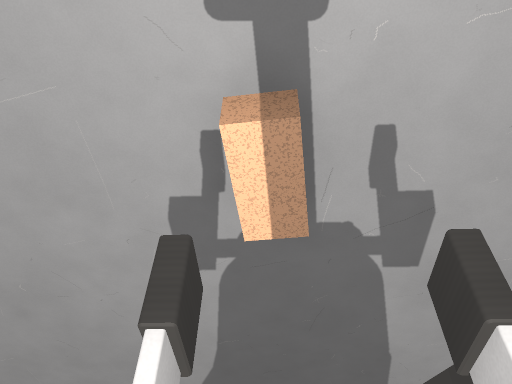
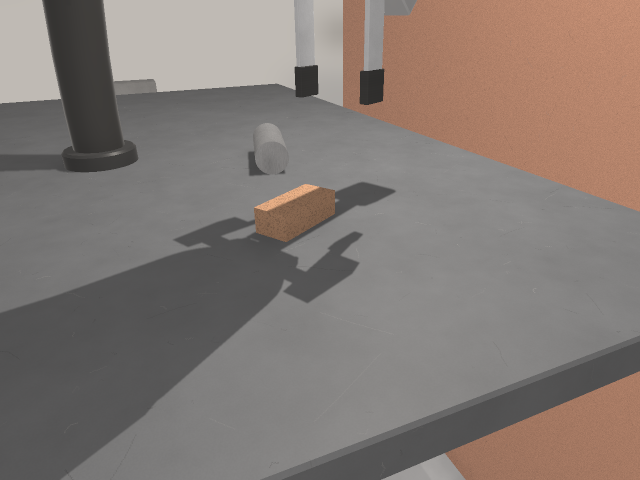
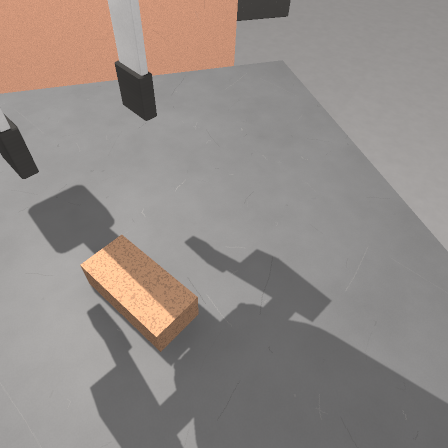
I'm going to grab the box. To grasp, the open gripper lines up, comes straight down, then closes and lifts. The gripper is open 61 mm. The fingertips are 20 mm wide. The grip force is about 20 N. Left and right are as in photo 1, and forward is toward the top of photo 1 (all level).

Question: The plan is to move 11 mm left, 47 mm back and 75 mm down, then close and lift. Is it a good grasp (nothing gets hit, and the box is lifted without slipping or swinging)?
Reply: No

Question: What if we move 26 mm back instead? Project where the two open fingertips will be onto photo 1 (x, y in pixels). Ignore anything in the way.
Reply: [206, 319] and [410, 316]

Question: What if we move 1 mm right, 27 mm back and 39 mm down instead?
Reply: [220, 228] and [386, 224]

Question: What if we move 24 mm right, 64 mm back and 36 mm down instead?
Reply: [278, 292] and [424, 290]

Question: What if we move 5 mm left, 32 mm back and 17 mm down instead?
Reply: [196, 283] and [378, 280]

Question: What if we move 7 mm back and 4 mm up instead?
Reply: [198, 291] and [432, 288]

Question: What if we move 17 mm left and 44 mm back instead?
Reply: [157, 347] and [343, 346]

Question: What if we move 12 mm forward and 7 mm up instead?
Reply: [190, 253] and [458, 248]
